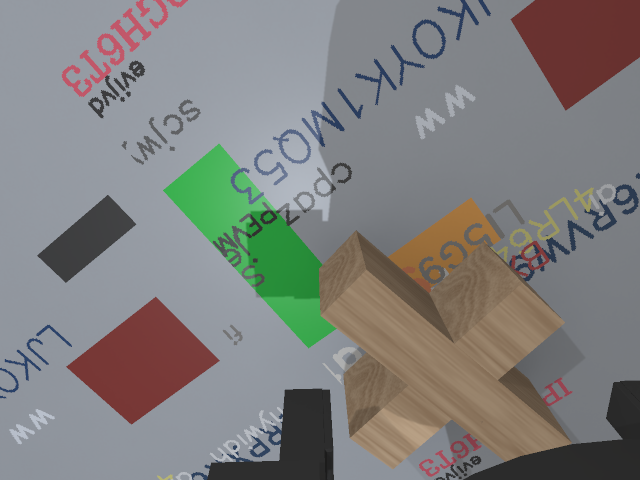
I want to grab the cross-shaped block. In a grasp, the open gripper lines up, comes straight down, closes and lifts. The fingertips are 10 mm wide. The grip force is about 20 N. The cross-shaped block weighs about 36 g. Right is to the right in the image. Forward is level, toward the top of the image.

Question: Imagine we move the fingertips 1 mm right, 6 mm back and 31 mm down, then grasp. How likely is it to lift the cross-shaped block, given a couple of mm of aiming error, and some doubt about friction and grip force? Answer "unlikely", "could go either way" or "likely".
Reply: likely

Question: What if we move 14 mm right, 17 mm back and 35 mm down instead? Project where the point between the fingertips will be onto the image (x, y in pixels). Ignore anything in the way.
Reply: (477, 376)

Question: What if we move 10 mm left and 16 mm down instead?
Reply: (413, 363)

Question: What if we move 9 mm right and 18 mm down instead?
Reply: (482, 359)

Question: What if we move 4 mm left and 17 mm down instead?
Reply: (435, 361)

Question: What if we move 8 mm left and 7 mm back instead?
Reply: (434, 427)

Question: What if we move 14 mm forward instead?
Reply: (475, 352)
